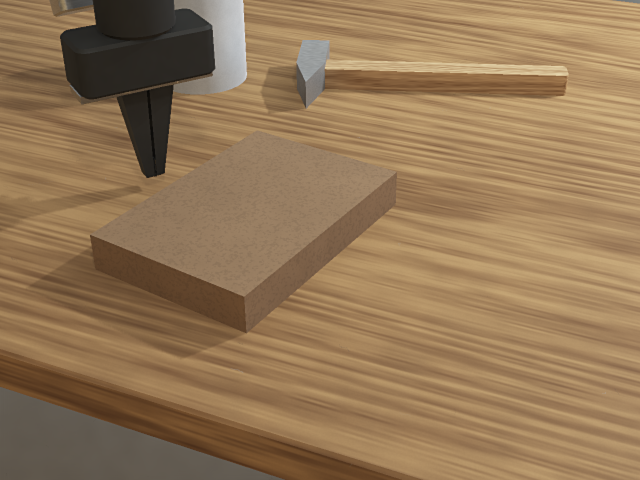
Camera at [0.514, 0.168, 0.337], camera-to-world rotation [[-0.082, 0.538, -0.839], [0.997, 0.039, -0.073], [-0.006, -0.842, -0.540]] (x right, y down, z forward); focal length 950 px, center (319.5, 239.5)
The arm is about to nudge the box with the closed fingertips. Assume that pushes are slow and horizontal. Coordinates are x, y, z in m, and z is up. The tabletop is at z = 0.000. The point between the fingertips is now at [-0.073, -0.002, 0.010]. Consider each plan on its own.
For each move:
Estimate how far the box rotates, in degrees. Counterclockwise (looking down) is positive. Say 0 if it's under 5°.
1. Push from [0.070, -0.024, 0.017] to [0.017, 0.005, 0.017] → -10
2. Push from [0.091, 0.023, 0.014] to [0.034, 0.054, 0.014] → 0
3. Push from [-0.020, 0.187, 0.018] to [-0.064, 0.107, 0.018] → 29
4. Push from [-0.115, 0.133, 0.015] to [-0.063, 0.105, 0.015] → 0
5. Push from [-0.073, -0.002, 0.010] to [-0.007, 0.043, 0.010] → 16
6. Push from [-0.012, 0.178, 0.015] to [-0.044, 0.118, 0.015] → 20
